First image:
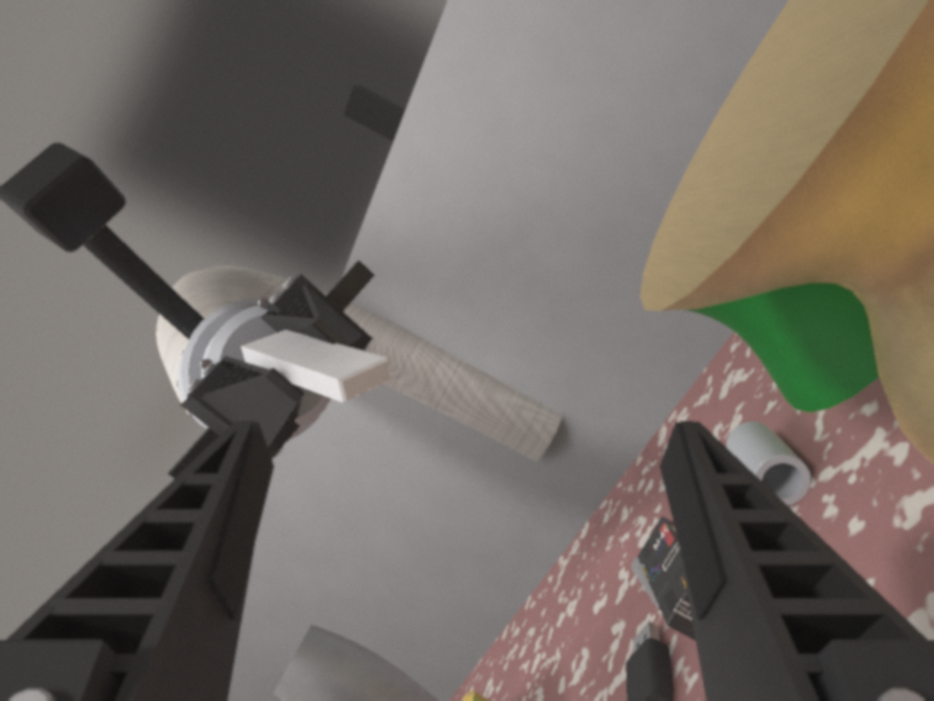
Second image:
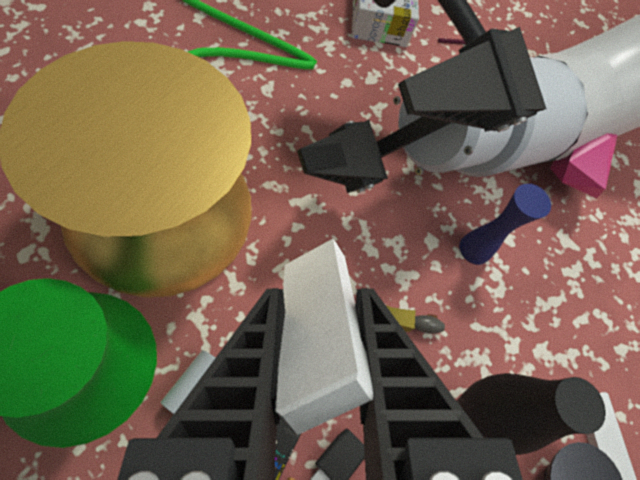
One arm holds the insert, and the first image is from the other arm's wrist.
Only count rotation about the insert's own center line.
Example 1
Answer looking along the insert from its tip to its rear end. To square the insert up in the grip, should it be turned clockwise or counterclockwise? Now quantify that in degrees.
Counterclockwise, 30°
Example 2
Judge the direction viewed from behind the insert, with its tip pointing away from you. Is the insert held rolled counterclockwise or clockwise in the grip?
Counterclockwise
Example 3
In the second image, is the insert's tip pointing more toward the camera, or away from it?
Away
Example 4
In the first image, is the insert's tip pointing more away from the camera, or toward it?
Toward
